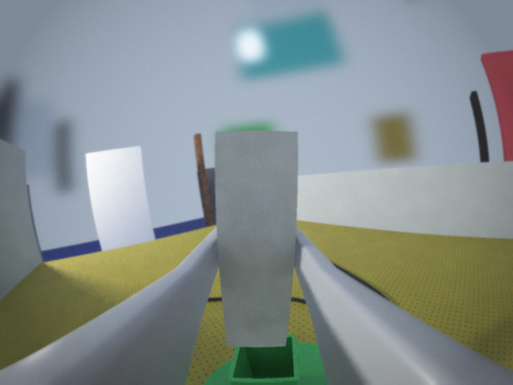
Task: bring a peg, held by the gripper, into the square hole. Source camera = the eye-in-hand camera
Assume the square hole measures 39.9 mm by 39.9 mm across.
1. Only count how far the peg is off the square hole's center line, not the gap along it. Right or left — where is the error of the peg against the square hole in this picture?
Left
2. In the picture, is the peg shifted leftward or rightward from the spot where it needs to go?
It's shifted leftward.
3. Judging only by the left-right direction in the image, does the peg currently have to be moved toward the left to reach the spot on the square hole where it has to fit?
No
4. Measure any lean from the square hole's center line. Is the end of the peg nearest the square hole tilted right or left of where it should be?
left
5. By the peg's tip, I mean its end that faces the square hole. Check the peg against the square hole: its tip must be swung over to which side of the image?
Right
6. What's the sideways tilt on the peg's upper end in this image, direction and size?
Right, 8°
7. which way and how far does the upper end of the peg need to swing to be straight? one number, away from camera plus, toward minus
+3°
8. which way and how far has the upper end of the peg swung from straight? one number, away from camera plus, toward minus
-3°
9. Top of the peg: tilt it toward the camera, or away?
Away
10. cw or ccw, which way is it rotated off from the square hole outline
ccw
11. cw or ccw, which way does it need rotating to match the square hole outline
cw
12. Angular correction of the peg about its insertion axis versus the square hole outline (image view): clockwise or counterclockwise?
clockwise
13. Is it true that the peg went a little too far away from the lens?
Yes
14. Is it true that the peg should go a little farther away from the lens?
No
